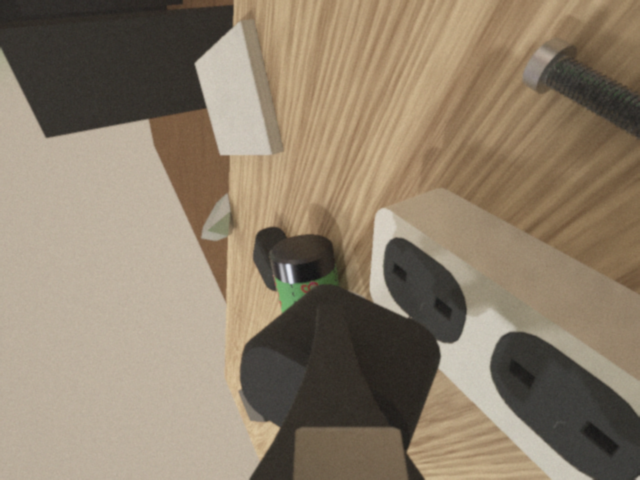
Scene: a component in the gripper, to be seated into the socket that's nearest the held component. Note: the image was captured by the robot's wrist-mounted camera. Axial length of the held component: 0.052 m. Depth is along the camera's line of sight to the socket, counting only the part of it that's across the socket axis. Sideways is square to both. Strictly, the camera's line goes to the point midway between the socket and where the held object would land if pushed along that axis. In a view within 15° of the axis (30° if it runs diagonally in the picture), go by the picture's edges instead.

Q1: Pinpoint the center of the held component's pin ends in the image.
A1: (385, 310)

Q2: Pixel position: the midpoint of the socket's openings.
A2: (419, 289)

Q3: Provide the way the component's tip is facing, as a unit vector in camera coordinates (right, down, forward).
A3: [0.46, -0.29, 0.84]

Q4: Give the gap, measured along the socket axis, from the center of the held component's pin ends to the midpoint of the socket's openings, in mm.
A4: 16.4

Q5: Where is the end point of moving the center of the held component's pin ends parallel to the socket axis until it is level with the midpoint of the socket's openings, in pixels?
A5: (421, 292)

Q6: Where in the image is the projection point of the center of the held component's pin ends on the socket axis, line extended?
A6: (383, 307)

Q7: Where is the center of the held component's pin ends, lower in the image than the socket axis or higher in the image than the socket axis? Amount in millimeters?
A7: 1.3 mm lower

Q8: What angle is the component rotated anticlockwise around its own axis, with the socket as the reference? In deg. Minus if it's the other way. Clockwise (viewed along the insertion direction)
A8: -2.0

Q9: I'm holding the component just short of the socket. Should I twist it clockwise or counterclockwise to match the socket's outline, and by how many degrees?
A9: Counterclockwise, 2.0 degrees.

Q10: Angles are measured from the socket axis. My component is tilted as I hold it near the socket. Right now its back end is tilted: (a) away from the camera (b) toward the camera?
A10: b

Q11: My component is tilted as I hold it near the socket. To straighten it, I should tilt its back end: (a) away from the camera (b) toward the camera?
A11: a

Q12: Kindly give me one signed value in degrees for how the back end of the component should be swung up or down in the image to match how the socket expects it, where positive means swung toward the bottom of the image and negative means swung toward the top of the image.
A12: -13.9°

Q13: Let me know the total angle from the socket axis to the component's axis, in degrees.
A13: 33.8
